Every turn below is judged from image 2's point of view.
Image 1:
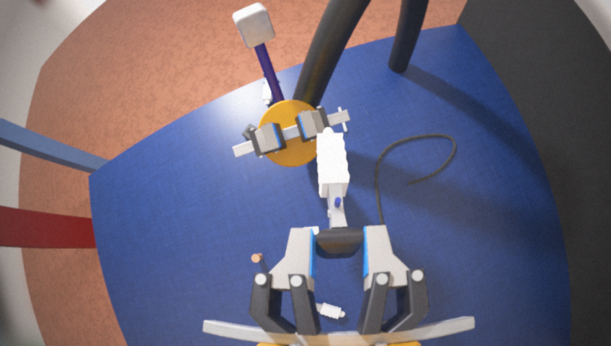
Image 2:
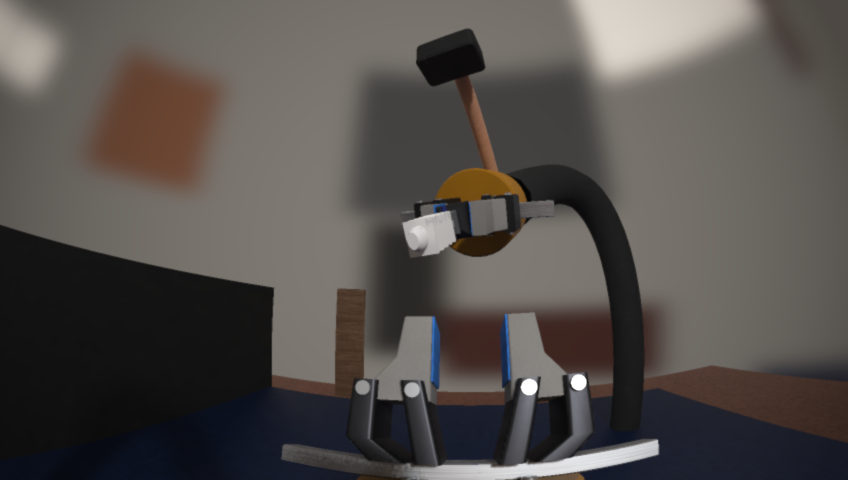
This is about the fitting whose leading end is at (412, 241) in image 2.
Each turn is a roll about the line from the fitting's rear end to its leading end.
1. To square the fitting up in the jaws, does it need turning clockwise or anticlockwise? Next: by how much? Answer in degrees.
clockwise, 6 degrees
